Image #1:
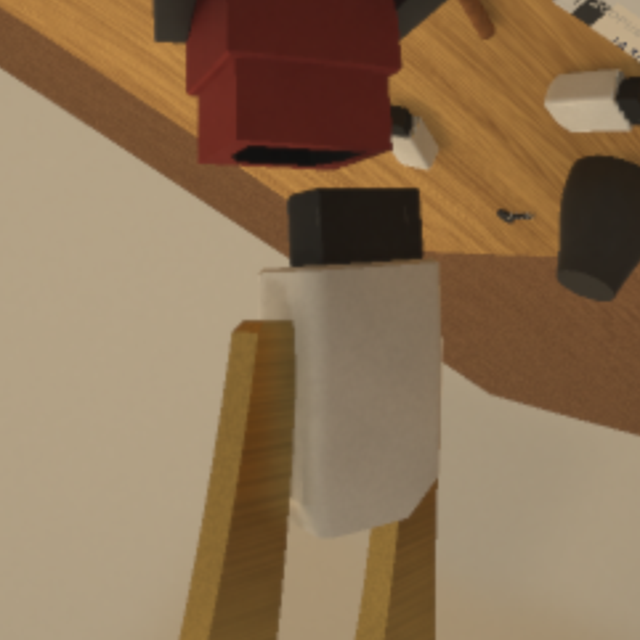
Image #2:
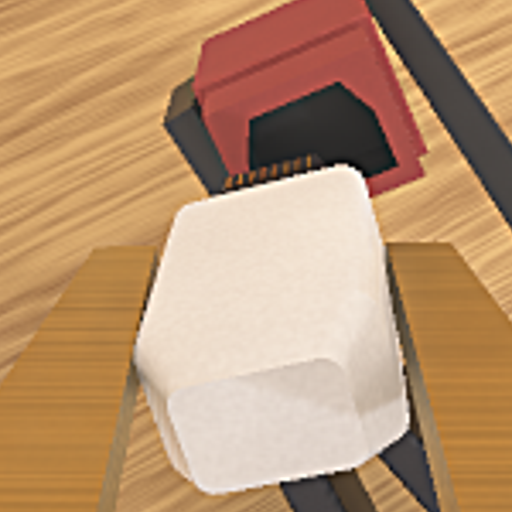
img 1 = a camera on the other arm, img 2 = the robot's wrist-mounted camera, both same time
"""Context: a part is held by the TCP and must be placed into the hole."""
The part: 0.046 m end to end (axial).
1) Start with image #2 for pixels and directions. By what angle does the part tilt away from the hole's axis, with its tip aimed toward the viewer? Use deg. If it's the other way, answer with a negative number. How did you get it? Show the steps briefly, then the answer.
If it were straight, the part would be seen about 22° from end-on
It's seen about 23° from end-on
Its rear end leans 23 - 22 = 1° away from the viewer, so its tip points toward the viewer
Answer: +1
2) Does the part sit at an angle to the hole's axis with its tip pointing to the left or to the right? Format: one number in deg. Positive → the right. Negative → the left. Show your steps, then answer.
Tip at [284, 211]
30 mm back along its center line: [274, 333]
If it were straight, that would be at [289, 327]
The difference has a component of 15.7 px to the left
At about 10.34 px/mm, that's 15.7 / 10.34 = 1.5 mm
Its rear end leans asin(1.5 / 30) = 3° that way, so its tip points to the right
Answer: +3
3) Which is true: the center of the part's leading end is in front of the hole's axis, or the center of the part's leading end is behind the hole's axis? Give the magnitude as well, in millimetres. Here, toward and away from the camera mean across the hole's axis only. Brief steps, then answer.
Image #2: tip at [284, 211], hole at [314, 146]
Image #1: tip at [345, 193], hole at [291, 157]
Let g be the gap along the axis, d the offset away from image #2's camera, and s the offset to the right in image #2
s ≈ -4.5 mm
In image #2 it looks 7.3 mm out along the axis: 0.32 g + 0.95 d + 0.05 s = 7.3
In image #1 it looks 5.0 mm out along the axis: 0.98 g - 0.13 d - 0.12 s = 5.0
Solving: g = 5.4 mm, d = 6.1 mm
Answer: Behind, 6.1 mm
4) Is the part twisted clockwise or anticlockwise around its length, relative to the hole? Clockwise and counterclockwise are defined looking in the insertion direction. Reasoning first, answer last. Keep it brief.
Across its tip, its midline runs from [220, 227] to [349, 195]
Matched to the hole, that would run from [223, 234] to [346, 187]
So it's rolled about 7° clockwise
Answer: Clockwise
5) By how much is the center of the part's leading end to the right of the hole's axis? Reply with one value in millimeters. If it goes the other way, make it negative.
-4.5
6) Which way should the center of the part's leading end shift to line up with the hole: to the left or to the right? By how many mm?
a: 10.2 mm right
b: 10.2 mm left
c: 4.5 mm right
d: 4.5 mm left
c
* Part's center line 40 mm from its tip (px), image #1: [350, 479]
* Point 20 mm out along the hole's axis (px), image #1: [291, 299]
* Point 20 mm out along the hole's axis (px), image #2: [322, 205]
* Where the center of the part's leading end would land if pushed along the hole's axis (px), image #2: [283, 195]
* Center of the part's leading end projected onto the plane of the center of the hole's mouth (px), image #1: [344, 154]
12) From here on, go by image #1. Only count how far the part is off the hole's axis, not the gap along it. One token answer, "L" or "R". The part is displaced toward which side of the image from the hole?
R
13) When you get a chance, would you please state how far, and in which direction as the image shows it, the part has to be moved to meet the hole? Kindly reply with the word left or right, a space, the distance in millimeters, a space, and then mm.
left 7.5 mm
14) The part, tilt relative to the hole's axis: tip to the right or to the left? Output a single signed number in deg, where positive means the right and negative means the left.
-3
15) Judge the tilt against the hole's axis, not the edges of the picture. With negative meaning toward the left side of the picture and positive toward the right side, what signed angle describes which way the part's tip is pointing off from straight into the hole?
-3°
